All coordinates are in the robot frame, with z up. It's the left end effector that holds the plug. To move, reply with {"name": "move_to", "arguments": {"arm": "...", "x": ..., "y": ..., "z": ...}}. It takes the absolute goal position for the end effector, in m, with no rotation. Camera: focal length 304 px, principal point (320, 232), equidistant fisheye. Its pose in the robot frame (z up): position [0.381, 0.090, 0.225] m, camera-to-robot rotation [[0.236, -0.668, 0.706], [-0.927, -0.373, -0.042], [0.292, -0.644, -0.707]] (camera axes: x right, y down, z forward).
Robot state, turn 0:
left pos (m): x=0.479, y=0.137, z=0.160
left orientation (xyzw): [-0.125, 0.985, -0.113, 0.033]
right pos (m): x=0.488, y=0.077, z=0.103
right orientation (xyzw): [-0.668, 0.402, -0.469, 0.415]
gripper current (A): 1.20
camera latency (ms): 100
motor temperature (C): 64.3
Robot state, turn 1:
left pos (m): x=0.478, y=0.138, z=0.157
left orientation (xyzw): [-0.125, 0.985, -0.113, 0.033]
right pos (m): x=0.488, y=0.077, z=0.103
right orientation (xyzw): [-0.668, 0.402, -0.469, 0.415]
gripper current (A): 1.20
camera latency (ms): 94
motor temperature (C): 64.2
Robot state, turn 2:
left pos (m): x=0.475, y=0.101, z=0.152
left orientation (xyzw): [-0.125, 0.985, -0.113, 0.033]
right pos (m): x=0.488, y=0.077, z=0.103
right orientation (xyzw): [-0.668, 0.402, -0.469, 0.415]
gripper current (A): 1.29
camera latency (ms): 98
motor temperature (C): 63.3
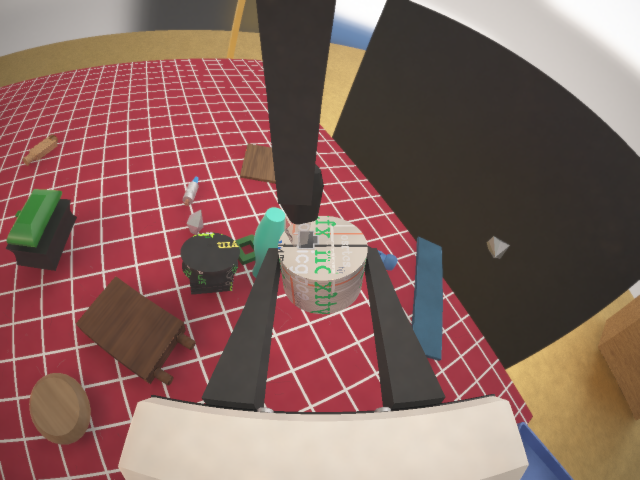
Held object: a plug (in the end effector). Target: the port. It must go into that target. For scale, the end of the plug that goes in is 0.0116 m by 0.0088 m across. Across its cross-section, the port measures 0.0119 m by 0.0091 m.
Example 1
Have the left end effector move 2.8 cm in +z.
{"name": "move_to", "arguments": {"arm": "left", "x": 0.475, "y": 0.101, "z": 0.180}}

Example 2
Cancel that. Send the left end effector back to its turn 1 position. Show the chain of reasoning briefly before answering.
Now at x=0.475, y=0.101, z=0.152
Move by x=0.003, y=0.037, z=0.005
x: 0.475 + 0.003 = 0.478
y: 0.101 + 0.037 = 0.138
z: 0.152 + 0.005 = 0.157
Answer: {"name": "move_to", "arguments": {"arm": "left", "x": 0.478, "y": 0.138, "z": 0.157}}

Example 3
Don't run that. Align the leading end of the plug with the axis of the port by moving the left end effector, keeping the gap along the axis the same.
{"name": "move_to", "arguments": {"arm": "left", "x": 0.486, "y": 0.099, "z": 0.152}}
